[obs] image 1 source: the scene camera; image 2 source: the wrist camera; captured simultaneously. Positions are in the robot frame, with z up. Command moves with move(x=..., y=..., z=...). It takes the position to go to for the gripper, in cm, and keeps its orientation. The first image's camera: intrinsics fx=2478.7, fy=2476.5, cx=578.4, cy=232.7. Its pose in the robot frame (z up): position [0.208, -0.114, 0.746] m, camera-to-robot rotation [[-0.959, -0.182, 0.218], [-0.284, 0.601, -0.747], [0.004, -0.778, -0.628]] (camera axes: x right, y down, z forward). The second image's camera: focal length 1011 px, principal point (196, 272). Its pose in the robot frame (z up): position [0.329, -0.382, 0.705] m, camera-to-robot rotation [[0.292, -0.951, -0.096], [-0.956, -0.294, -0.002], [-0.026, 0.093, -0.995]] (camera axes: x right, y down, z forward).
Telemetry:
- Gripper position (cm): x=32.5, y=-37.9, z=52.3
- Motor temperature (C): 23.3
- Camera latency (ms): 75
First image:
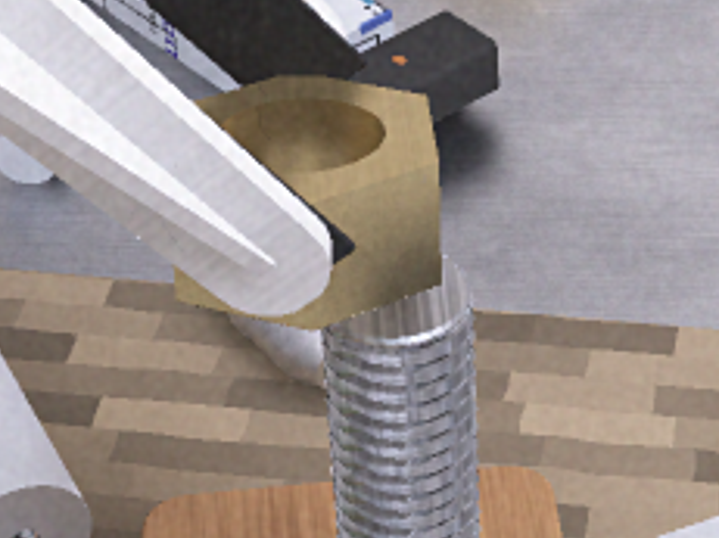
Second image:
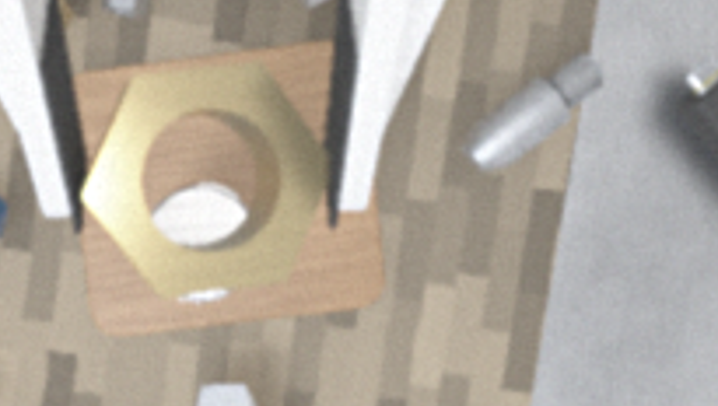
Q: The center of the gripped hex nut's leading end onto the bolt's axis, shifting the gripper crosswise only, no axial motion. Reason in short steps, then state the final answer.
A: Now at x=32.5, y=-37.9, z=52.3
Move by x=-1.2, y=-0.5, z=0.0
x: 32.5 - 1.2 = 31.3
y: -37.9 - 0.5 = -38.4
z: 52.3 + 0.0 = 52.3
So: move(x=31.3, y=-38.4, z=52.3)

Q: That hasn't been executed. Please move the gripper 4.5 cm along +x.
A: move(x=37.0, y=-37.9, z=52.3)
